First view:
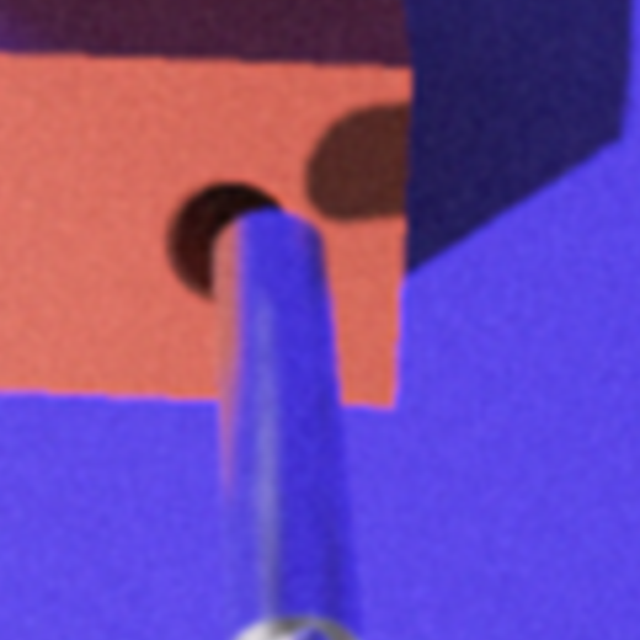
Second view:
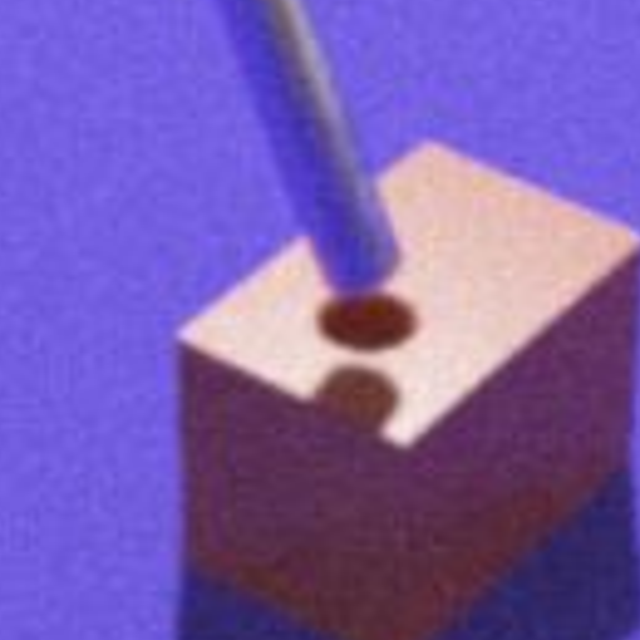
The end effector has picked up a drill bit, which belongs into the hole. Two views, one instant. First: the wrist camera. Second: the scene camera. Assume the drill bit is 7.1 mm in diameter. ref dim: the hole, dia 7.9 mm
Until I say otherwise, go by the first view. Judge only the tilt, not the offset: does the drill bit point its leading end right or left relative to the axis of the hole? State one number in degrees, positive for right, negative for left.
-6
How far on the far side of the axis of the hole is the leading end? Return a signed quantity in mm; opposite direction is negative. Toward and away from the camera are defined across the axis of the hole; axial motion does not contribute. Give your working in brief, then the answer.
The first view: leading end at [270, 249], hole at [232, 241]
The second view: leading end at [366, 278], hole at [366, 320]
Let g be the gap along the axis, d the offset away from the first view's camera, and s the offset to the right in the first view
s ≈ 2.4 mm
In the first view it looks 0.1 mm out along the axis: 0.31 g + 0.95 d - 0.03 s = 0.1
In the second view it looks 3.4 mm out along the axis: 0.79 g + 0.4 d - 0.46 s = 3.4
Solving: g = 6.7 mm, d = -2.0 mm
Final answer: -2.0
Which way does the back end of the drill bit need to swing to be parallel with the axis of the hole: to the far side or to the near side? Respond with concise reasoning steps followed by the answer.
Leading end at [270, 249]
30 mm back along its center line: [292, 609]
If it were straight, that would be at [251, 435]
The difference has a component of 185.1 px to the far side
At about 17.89 px/mm, that's 185.1 / 17.89 = 10.3 mm
Its back end leans asin(10.3 / 30) = 20° that way, so its leading end points to the near side
Final answer: Near side
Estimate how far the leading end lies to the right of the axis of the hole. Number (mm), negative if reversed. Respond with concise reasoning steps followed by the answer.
Leading end at [270, 249], hole at [232, 241]
Gap along the axis ≈ 6.7 mm
Pushed straight in, it lands at [274, 217]
Its miss has a component of 37.7 px right
Scale that way ≈ 15.39 px/mm
Offset = 37.7 / 15.39 = 2.4 mm
Final answer: 2.4
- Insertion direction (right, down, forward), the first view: [0.03, -0.26, 0.96]
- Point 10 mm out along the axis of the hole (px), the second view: [368, 223]
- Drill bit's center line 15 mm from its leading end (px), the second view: [307, 121]
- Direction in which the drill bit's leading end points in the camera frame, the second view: [0.30, 0.87, 0.40]
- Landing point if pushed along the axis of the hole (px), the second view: [364, 344]
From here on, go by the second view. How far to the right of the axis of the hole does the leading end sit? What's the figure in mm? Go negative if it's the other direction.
-0.1
